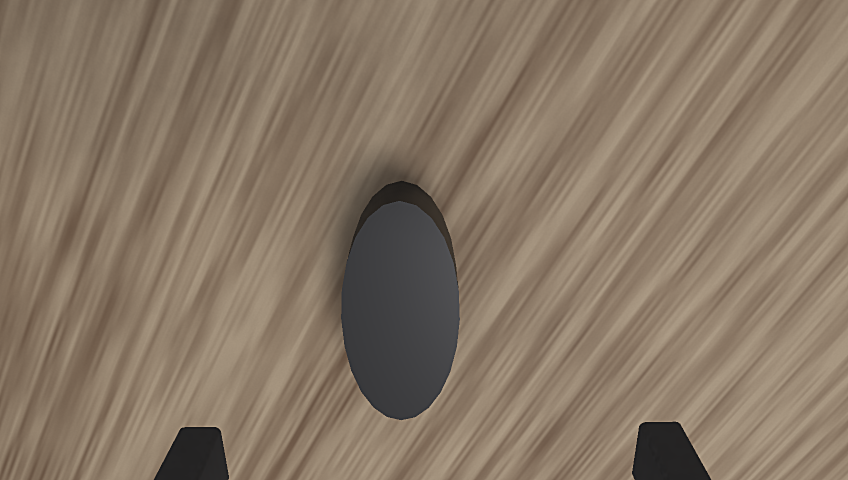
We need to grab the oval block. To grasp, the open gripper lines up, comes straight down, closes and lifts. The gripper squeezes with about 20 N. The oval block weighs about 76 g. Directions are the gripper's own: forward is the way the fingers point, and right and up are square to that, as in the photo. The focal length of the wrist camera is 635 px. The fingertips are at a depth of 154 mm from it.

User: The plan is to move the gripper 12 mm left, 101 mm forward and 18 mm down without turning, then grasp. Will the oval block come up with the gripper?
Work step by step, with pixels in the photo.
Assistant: Open fingertips: (273, 311) and (521, 308)
Their height above the table: 19 mm
Way in: clear.
The fingers overlap it by 4 mm from their tips.
Width at the pads: 46 mm
Once gripped, the pads press on it head-on.
Weight: about 76 g
Center of mass: (401, 304), 2 mm horizontally from the middle of where it's gripped
The pads can hold that.
Answer: Yes.

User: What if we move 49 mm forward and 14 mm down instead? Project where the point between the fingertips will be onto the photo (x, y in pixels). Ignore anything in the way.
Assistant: (429, 378)

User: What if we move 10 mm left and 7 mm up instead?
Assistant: (387, 429)

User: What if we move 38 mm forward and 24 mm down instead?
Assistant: (429, 425)
